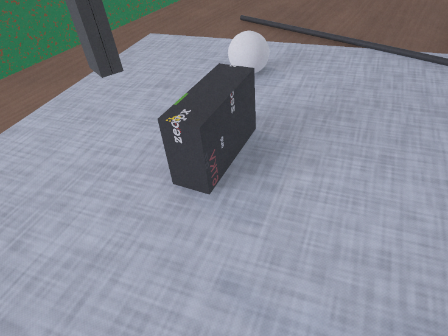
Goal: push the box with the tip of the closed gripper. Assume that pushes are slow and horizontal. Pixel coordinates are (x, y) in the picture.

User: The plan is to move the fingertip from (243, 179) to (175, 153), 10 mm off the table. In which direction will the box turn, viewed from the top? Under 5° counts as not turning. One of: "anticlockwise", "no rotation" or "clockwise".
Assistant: clockwise
